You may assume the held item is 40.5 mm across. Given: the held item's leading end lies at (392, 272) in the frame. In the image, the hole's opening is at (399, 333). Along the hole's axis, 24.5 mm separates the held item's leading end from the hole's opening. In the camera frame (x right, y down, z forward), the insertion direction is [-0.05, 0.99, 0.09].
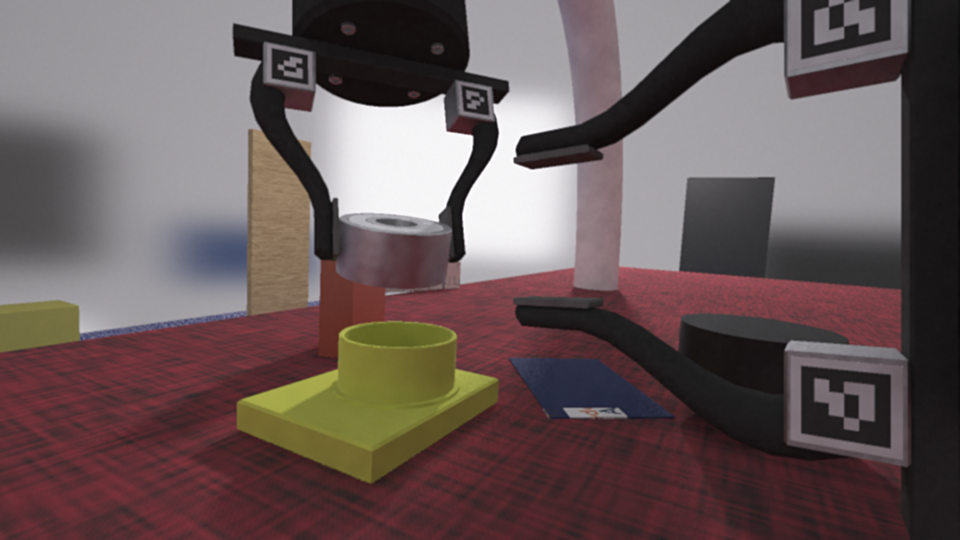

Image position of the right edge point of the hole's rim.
(451, 333)

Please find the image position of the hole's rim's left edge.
(344, 332)

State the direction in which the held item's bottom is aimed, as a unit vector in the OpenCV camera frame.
[-0.13, 0.96, 0.24]

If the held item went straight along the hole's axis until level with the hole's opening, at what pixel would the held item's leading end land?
(390, 336)

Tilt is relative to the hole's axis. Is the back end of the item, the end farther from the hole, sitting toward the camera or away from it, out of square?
Toward the camera

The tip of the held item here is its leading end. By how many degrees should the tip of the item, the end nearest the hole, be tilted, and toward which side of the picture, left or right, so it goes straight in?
3° to the right

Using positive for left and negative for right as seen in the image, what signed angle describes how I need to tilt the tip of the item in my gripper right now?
-3°

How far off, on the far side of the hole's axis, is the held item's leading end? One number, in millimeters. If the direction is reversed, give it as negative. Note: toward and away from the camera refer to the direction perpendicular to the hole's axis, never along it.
-5.7

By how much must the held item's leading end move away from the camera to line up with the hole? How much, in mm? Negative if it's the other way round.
5.7
